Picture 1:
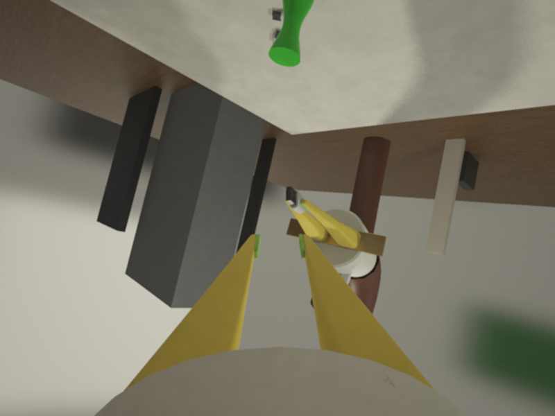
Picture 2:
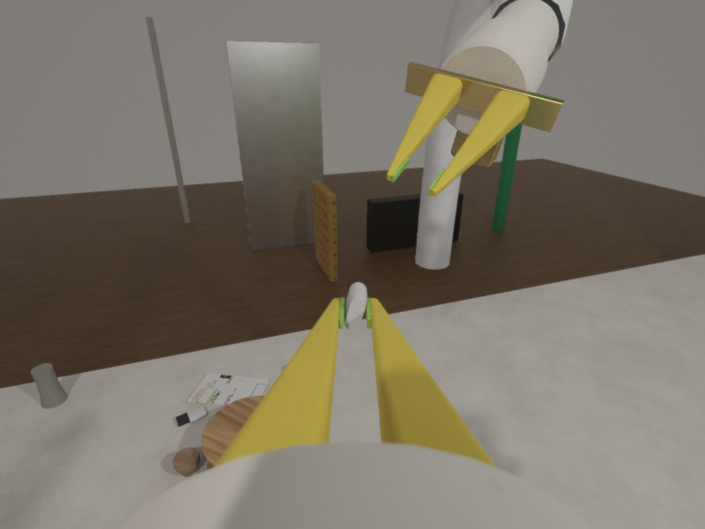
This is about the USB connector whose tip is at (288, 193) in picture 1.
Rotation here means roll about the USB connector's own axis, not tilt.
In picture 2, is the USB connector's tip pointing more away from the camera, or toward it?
away

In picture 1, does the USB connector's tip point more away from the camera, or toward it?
toward

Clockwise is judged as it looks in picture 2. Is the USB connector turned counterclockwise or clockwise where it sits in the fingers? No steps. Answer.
clockwise
